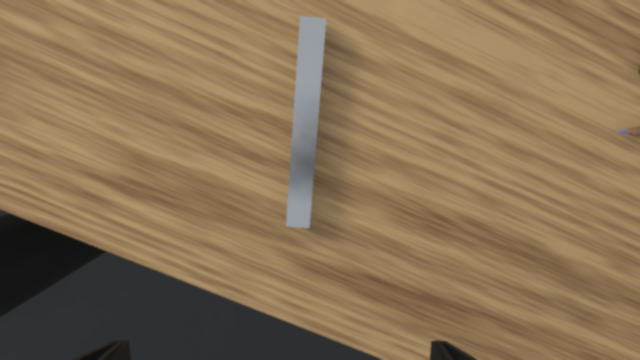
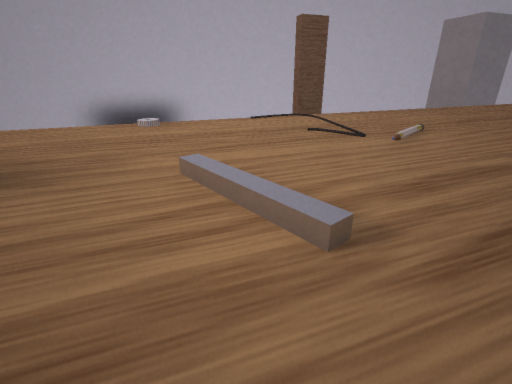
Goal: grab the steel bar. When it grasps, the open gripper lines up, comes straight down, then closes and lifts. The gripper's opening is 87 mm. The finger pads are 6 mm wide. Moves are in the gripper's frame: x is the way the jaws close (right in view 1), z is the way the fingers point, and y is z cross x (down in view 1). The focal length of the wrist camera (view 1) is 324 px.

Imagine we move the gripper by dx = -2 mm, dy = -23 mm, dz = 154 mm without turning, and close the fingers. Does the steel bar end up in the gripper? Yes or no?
Yes
